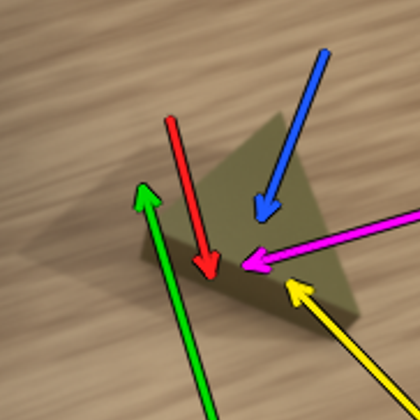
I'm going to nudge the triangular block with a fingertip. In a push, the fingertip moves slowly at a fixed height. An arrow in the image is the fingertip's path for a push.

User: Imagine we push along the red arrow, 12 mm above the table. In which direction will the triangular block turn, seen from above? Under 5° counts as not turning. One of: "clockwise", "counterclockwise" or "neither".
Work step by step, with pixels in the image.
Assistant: The push goes from (170, 119) to (210, 274).
In the image, it goes mostly down.
The center of mass is at (253, 232).
The push's line passes left of the center of mass.
Pushing down, left of the center of mass, turns it counterclockwise.
Answer: counterclockwise
